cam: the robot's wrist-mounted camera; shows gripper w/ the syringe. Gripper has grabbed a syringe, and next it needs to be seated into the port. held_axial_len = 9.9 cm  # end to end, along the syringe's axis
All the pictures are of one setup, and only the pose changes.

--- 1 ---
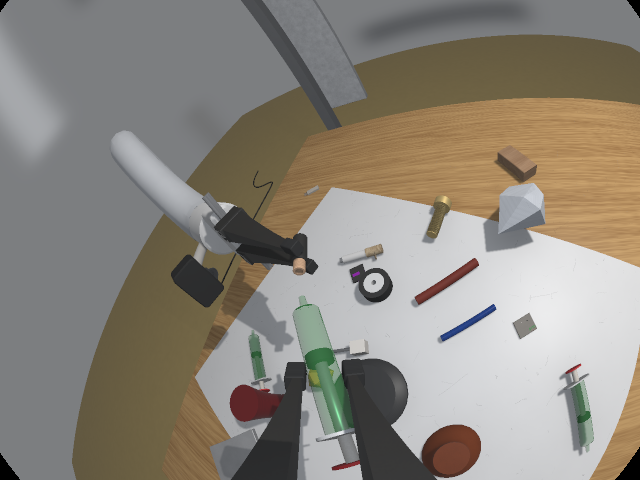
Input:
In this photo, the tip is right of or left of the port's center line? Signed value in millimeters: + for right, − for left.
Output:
2
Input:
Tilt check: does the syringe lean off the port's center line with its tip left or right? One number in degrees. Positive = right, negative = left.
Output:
-13
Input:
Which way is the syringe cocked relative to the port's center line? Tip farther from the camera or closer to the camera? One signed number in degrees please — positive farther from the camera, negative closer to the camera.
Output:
2
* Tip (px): (301, 297)
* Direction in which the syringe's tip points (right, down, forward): [-0.25, -0.59, 0.77]

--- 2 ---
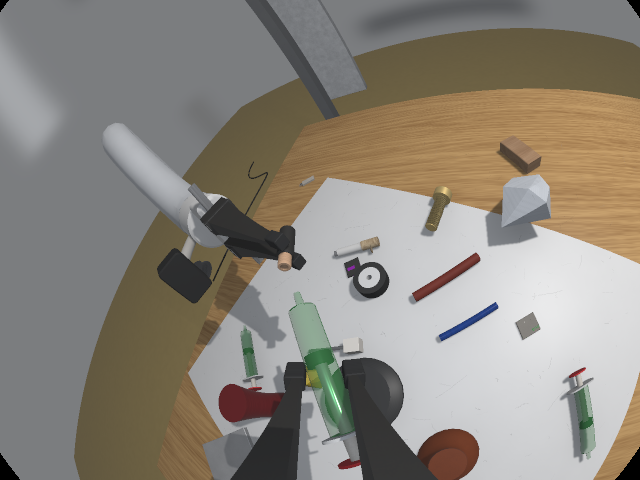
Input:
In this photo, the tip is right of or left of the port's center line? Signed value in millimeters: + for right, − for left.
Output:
9
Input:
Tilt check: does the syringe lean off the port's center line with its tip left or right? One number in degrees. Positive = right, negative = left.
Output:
-17
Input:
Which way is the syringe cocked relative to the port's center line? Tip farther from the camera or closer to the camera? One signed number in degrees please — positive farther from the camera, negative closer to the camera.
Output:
-3
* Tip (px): (296, 293)
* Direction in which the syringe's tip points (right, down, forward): [-0.31, -0.68, 0.67]

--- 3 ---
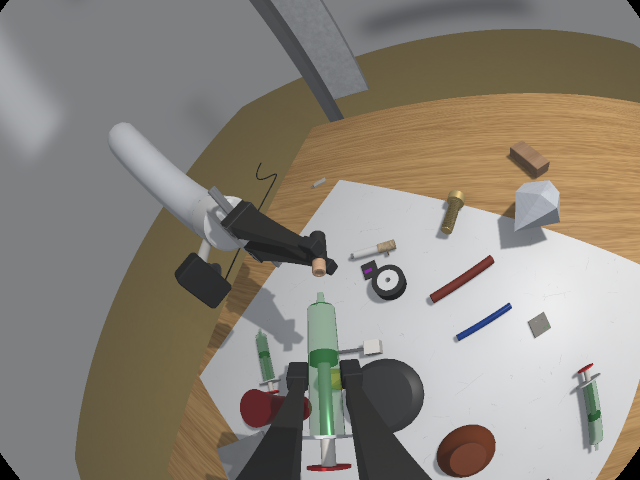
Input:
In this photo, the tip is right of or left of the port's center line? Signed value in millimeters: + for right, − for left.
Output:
0
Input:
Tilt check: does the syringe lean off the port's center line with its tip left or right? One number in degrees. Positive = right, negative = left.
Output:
0
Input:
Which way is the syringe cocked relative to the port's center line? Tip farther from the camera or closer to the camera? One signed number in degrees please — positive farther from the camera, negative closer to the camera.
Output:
0
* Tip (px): (320, 293)
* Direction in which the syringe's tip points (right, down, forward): [-0.03, -0.64, 0.76]

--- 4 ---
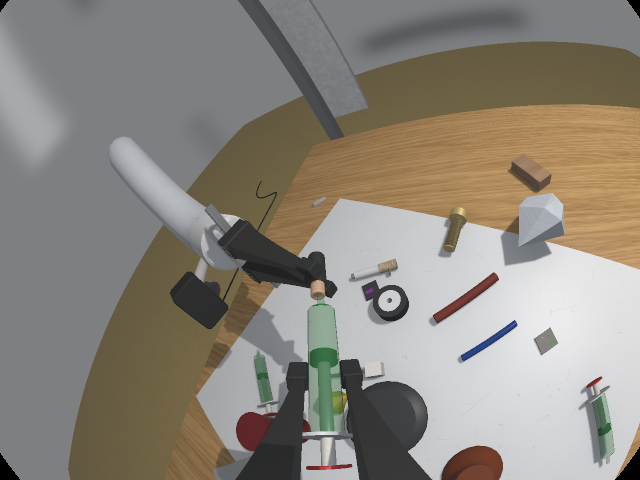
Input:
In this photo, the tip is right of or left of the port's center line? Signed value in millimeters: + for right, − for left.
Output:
1
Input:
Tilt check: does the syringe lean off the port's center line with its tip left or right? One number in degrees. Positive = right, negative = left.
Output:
0
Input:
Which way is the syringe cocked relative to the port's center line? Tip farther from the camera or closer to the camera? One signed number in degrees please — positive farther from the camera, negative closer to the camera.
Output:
0
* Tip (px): (320, 296)
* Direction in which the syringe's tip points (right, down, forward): [-0.03, -0.58, 0.81]
